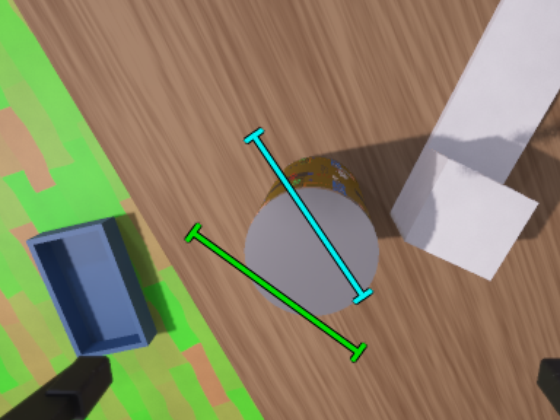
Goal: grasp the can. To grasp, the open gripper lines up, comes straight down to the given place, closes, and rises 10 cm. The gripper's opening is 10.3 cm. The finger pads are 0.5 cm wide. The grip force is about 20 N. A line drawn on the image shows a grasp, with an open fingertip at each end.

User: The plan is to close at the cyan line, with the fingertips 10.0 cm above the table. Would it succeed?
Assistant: Yes
